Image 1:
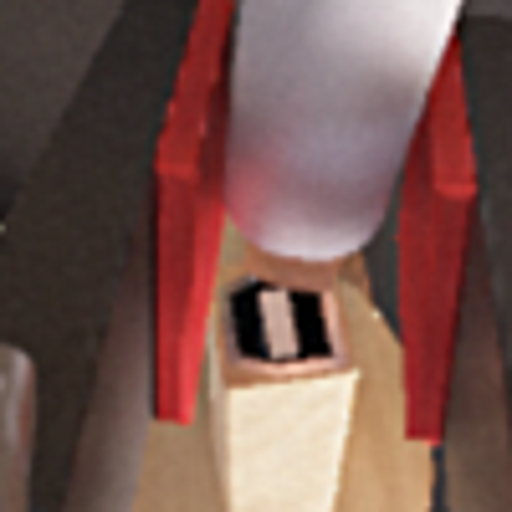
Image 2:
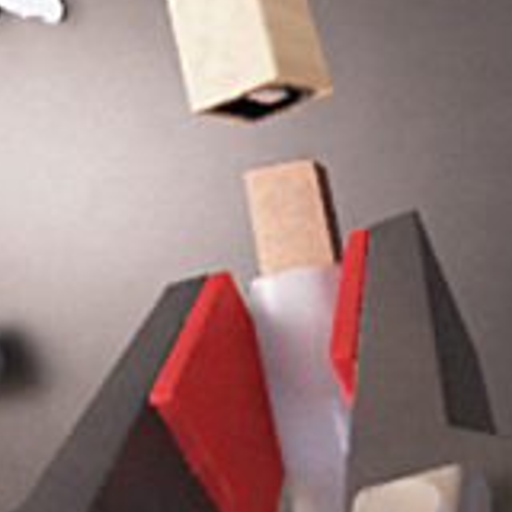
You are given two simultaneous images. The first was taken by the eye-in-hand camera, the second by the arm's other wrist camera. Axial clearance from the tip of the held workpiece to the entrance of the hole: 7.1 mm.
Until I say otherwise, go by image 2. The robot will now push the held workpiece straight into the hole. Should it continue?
Not yet. Tilt the held workpiece's rear end 4.5° to the right and 2.9° away from the viewer, pivoting on its leading end. Twist it 13.5° anticlockwise, as seen from its rear end. Shift the held workpiece 4 mm toward the viewer. Then guide it straight in.
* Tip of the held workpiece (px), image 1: (290, 245)
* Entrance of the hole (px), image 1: (279, 319)
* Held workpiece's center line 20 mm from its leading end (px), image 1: (315, 134)
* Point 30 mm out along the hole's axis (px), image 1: (290, 137)
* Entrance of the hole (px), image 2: (265, 102)
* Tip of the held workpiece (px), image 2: (287, 169)
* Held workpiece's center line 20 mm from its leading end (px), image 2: (324, 347)
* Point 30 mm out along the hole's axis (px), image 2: (342, 372)
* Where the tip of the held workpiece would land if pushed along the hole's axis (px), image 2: (271, 110)
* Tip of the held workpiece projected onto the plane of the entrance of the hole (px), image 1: (287, 282)

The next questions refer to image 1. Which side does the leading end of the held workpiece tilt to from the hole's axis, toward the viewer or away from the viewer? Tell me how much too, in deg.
Away, 4.0°

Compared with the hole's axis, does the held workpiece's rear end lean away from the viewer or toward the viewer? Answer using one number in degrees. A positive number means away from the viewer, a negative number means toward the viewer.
-4.0
